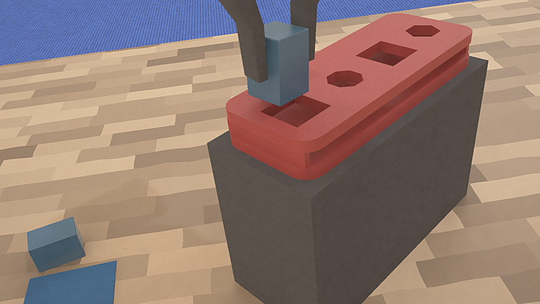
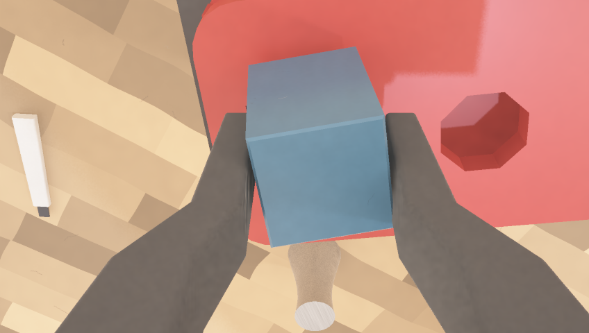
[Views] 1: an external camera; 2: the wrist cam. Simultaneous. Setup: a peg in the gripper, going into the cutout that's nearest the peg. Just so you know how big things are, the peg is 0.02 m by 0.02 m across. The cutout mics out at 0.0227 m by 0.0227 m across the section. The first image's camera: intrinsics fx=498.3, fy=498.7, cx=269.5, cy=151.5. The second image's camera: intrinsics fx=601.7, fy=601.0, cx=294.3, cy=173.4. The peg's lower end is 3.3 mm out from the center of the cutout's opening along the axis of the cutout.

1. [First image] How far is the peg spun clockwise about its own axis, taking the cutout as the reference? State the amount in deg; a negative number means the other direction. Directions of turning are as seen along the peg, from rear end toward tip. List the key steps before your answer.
Across its tip, its midline runs from (263,88) to (294,99)
Matched to the cutout, that would run from (264,88) to (293,99)
So it's rolled about 2° counterclockwise
=> -2

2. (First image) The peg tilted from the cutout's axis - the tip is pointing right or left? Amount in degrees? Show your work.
Tip at (278,93)
30 mm back along its center line: (276,30)
If it were straight, that would be at (272,31)
The difference has a component of 3.8 px right
At about 2.32 px/mm, that's 3.8 / 2.32 = 1.6 mm
Its rear end leans asin(1.6 / 30) = 3° that way, so its tip points left
=> left, 3°

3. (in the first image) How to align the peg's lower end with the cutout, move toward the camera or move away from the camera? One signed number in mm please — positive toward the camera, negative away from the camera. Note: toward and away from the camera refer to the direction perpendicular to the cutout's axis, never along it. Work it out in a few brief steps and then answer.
The first image: tip at (278,93), cutout at (295,108)
The second image: tip at (309,103), cutout at (308,149)
Let g be the gap along the axis, d the offset away from the first image's camera, and s the offset to the right in the first image
s ≈ -7.2 mm
In the first image it looks 7.5 mm out along the axis: 0.87 g + 0.5 d + 0.01 s = 7.5
In the second image it looks -8.8 mm out along the axis: 0.48 g - 0.69 d + 0.53 s = -8.8
Solving: g = 3.3 mm, d = 9.5 mm
=> 9.5

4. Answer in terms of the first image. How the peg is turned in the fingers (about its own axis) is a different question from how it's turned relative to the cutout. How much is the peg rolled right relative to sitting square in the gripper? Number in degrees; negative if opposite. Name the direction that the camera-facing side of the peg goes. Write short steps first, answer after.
Across its tip, its midline runs from (263,88) to (294,99)
Square in the fingers, that would run from (265,87) to (291,100)
So it's rolled about 9° right
=> 9

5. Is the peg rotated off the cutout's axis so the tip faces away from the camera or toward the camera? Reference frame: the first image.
toward

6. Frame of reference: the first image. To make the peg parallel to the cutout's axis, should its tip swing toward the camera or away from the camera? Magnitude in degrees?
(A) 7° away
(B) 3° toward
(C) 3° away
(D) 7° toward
C
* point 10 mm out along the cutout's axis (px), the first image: (294,88)
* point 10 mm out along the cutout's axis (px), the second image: (308,175)
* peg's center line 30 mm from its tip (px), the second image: (324,186)
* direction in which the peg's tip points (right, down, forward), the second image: [-0.05, -0.51, 0.86]
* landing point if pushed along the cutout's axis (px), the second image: (309,96)
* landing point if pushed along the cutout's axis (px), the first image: (279,99)

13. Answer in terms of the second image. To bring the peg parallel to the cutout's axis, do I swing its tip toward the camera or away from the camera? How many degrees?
0°

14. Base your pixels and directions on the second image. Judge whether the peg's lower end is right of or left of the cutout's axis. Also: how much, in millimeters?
right, 0.2 mm
